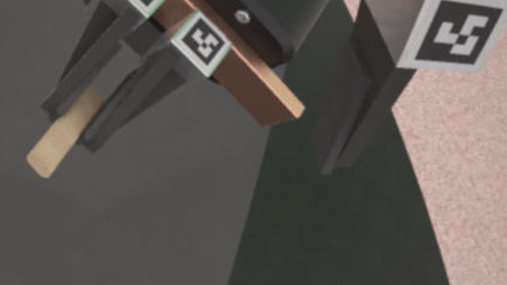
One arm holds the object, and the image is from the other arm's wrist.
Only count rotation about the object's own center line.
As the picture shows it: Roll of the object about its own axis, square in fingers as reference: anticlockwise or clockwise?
clockwise

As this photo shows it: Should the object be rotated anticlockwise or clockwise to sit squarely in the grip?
anticlockwise

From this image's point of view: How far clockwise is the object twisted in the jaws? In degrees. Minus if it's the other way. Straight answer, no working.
+9.9

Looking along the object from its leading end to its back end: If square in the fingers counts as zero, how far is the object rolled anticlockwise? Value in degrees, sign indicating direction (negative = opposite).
-9.9
